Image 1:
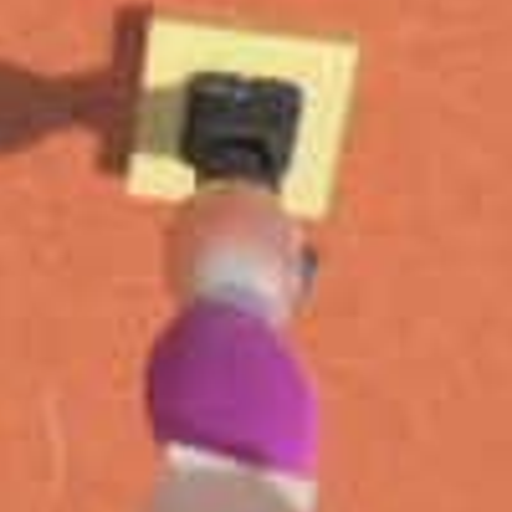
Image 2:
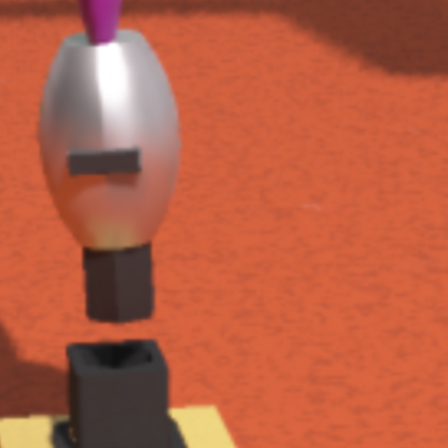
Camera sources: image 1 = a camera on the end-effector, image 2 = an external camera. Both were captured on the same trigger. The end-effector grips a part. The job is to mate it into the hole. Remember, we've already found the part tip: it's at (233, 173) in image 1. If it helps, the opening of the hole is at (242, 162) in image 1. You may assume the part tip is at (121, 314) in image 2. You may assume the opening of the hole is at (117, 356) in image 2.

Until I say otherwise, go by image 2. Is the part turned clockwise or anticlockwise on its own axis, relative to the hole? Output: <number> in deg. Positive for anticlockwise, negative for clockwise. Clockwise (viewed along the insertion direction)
-10.6
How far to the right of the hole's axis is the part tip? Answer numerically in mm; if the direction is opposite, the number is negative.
1
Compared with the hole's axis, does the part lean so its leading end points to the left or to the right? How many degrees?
2.2° right
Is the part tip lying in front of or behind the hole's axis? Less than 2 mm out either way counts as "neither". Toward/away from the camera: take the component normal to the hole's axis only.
neither
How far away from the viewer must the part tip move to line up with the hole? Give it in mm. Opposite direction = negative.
-1
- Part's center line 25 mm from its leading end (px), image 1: (231, 291)
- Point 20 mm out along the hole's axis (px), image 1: (245, 247)
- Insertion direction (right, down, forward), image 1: [0.02, -0.52, 0.86]
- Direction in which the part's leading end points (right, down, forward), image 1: [0.05, -0.54, 0.84]
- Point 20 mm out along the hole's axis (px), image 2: (111, 171)
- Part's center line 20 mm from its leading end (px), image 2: (108, 128)
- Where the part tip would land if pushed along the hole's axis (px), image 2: (122, 352)
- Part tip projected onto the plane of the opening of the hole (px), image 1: (233, 156)
